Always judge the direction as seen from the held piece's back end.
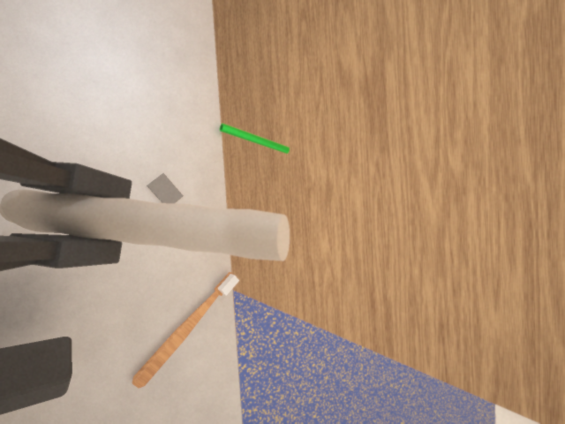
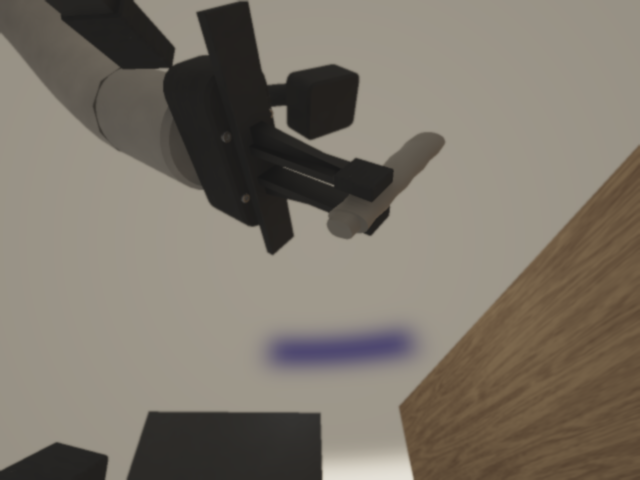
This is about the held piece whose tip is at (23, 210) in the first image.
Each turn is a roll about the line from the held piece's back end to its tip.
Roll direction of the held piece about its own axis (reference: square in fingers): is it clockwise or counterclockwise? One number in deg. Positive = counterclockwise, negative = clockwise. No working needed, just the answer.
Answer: -15
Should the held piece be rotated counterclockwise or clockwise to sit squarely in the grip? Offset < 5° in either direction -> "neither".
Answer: Counterclockwise
